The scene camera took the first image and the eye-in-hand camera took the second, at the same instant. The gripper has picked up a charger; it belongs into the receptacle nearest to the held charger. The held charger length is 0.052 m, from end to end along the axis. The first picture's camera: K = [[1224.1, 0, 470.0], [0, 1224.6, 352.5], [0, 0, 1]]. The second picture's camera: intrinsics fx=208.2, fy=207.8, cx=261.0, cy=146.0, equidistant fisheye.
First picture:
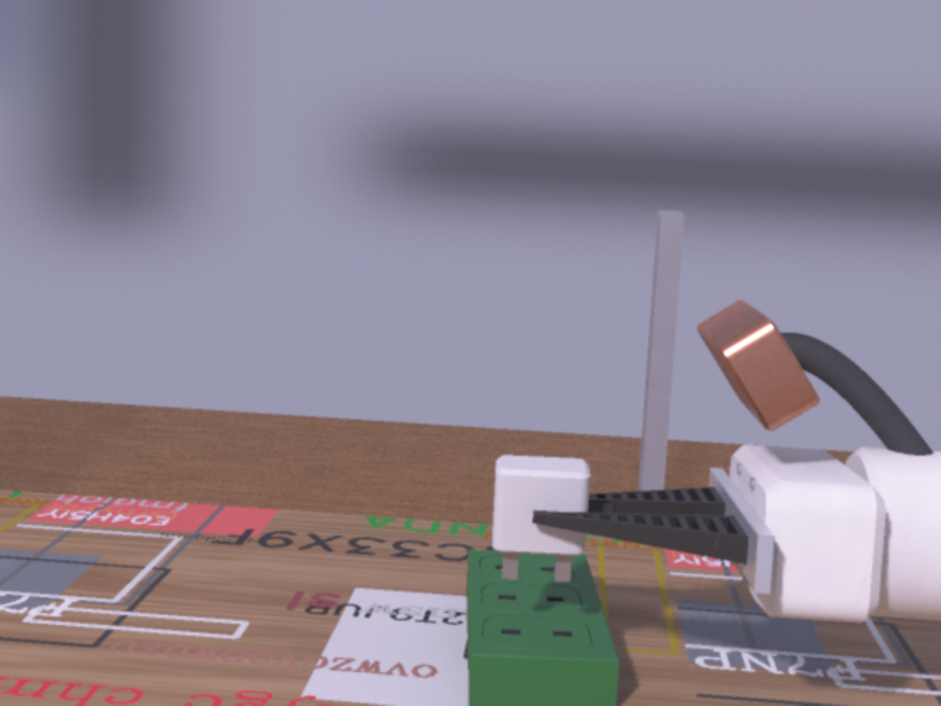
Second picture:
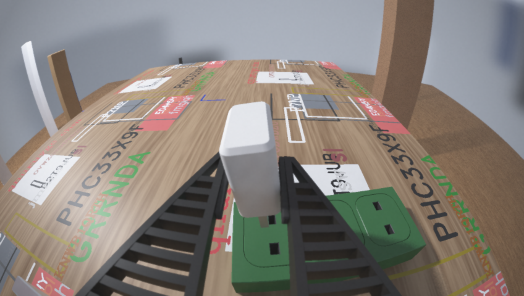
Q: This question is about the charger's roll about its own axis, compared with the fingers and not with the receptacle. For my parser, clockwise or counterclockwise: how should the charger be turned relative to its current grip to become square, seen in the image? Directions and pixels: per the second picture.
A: clockwise
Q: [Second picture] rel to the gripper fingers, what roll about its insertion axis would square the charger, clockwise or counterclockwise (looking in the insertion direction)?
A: clockwise
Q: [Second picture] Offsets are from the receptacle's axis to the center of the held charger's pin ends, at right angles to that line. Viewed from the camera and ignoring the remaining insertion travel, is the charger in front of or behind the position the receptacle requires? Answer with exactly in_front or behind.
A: behind
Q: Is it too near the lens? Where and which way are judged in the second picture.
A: No
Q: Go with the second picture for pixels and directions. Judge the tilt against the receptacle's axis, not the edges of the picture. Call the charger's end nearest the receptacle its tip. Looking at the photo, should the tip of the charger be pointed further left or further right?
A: It should be pointed further left.
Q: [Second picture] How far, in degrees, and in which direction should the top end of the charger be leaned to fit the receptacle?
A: 7° to the right
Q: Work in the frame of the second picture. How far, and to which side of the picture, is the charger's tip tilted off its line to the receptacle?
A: 7° to the right
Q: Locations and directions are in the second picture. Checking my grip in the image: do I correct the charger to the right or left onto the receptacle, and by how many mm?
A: Right, 6 mm
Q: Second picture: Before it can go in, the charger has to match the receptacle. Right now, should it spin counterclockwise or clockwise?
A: counterclockwise
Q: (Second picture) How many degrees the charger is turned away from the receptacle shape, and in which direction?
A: 2° clockwise
